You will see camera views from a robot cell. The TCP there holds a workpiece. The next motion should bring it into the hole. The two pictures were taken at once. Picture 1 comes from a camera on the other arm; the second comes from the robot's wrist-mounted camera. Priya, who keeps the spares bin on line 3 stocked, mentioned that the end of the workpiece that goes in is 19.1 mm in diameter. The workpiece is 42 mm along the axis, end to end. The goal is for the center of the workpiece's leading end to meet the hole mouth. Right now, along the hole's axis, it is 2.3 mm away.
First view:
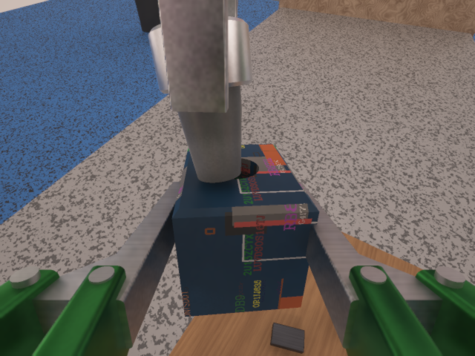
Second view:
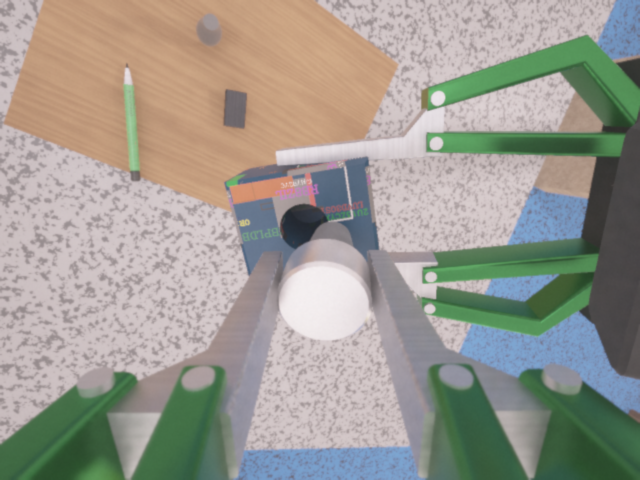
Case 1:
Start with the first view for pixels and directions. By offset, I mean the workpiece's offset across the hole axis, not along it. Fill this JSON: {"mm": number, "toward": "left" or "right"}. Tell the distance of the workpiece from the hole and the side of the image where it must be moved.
{"mm": 4.8, "toward": "right"}
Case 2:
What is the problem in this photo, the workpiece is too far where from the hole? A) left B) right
A
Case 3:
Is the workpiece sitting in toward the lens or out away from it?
in
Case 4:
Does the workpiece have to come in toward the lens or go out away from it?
out
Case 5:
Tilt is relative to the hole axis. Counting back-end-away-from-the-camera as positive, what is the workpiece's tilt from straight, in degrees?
6 degrees
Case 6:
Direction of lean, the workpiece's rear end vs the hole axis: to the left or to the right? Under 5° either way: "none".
Left
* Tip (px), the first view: [219, 174]
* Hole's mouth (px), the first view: [233, 167]
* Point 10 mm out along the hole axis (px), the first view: [233, 141]
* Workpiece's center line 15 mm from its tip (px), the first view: [212, 128]
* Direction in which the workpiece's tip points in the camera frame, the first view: [0.11, 0.92, 0.37]
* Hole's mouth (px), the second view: [304, 228]
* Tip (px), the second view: [332, 238]
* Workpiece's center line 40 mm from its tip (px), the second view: [323, 300]
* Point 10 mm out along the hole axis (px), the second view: [303, 236]
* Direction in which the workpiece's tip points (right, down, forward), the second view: [0.09, -0.44, 0.89]
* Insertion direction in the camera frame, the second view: [0.01, -0.32, 0.95]
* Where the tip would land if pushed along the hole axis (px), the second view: [332, 236]
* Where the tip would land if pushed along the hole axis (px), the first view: [219, 180]
